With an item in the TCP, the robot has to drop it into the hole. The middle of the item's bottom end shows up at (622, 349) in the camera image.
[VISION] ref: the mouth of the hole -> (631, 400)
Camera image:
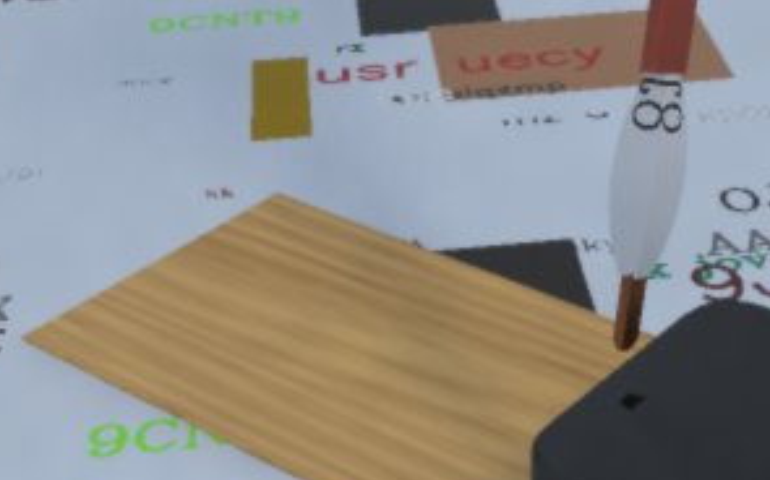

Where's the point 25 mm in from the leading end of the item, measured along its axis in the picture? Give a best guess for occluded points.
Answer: (644, 202)
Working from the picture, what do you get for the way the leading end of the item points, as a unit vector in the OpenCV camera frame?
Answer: [-0.11, 0.90, 0.41]
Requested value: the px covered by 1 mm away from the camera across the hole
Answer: 3.4
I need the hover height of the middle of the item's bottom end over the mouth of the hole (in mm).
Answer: 8
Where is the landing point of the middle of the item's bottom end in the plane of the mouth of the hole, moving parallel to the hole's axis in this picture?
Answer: (621, 389)
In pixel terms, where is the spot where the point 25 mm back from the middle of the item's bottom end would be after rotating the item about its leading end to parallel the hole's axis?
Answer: (626, 217)
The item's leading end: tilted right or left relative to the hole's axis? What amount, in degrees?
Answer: 6° left
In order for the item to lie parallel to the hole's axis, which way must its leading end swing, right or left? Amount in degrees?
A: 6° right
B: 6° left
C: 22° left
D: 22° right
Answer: A
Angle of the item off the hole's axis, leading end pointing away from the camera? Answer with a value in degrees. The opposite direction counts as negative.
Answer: -18
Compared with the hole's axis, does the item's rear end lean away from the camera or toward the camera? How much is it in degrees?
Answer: 18° away
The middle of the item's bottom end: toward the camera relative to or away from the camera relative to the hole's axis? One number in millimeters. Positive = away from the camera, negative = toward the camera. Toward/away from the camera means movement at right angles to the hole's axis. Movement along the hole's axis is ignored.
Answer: 3
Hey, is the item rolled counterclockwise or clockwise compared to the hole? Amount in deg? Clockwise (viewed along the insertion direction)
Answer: Can't tell exactly from this view: probably between 25° clockwise and 16° counterclockwise. A closer look or another angle would help.
